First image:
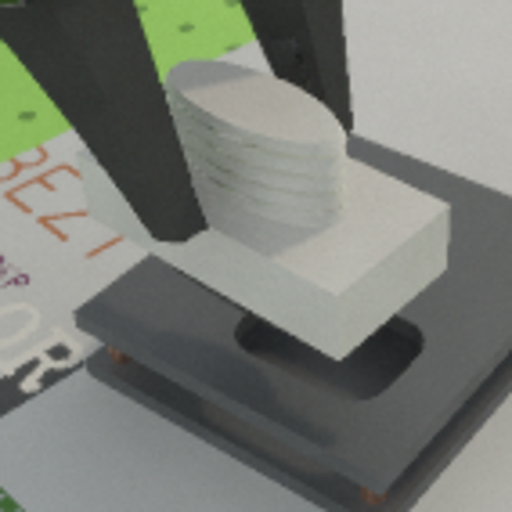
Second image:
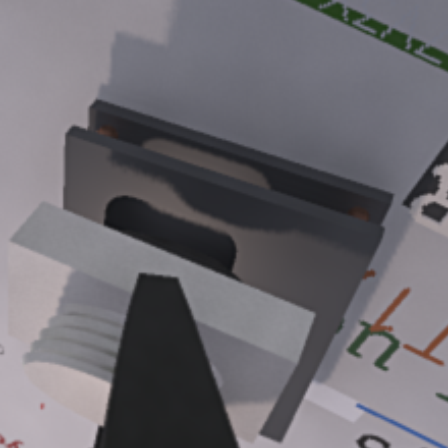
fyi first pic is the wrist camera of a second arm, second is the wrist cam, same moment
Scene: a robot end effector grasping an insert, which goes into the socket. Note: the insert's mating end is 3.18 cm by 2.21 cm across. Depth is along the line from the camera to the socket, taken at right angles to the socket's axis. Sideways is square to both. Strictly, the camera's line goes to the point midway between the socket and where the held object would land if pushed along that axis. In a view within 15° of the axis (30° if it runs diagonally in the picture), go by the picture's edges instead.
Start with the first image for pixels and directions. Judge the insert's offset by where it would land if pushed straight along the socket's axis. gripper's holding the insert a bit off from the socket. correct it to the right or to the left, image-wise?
to the right

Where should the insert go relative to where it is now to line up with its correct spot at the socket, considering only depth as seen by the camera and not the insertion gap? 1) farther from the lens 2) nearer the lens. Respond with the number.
1

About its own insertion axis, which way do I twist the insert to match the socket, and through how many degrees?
Counterclockwise, through 3 degrees.

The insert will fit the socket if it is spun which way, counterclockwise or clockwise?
counterclockwise

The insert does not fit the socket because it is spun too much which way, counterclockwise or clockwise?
clockwise
